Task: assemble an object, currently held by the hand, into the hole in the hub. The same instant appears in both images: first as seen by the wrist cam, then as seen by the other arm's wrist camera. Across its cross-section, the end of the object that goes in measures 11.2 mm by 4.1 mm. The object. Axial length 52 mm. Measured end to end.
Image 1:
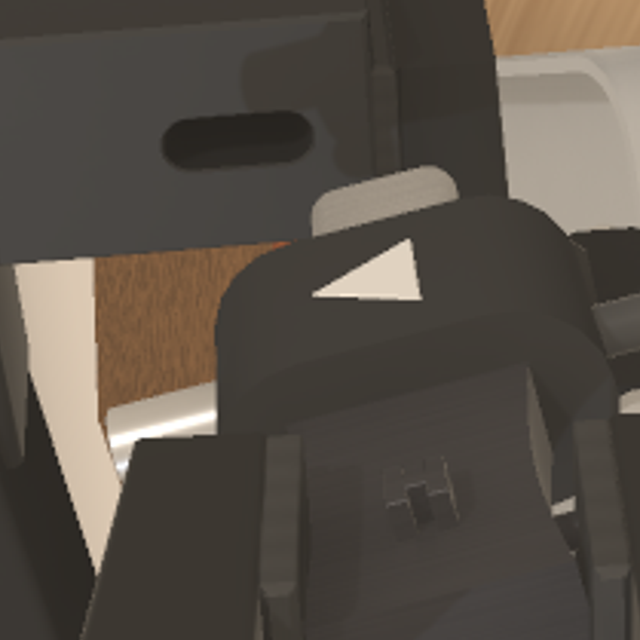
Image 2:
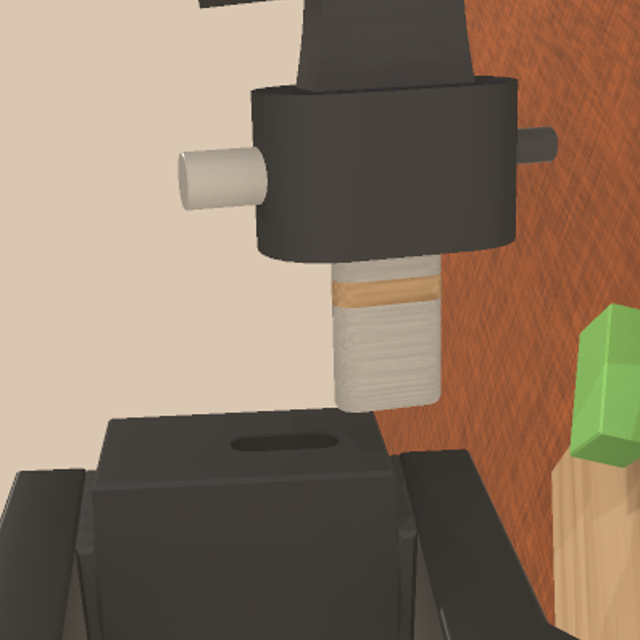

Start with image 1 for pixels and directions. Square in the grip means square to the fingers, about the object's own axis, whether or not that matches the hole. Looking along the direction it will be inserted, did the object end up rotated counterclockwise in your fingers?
Yes

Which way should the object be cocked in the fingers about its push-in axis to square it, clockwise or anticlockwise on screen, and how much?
clockwise, 11°

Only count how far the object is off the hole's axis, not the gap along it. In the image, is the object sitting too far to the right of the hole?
Yes

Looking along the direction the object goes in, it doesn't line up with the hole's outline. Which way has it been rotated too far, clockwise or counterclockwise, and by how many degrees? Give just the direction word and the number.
counterclockwise 11

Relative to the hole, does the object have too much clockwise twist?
No.

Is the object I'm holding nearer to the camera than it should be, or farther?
It's farther than it should be.
